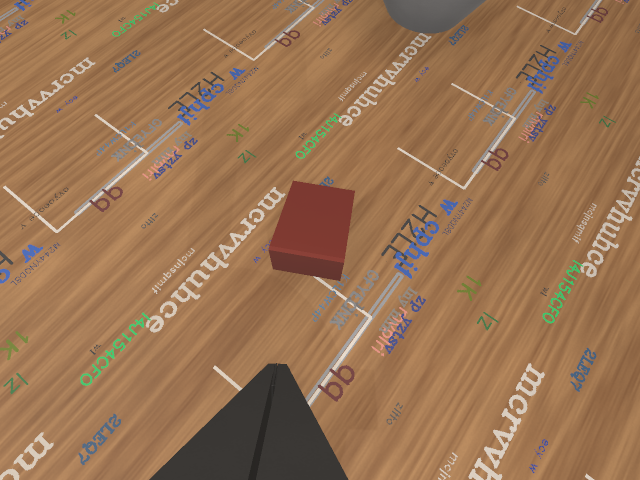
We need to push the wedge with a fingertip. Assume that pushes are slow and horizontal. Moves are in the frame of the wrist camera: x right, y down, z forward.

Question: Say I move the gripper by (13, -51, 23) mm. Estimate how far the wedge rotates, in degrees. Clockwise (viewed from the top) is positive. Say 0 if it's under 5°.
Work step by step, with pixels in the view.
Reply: The push goes from (277, 373) to (308, 252).
In the view, it goes mostly up.
The center of mass is at (313, 234).
The push's line passes through the center of mass.
Pushing up, through the center of mass, slides it with almost no turn.
Answer: 0
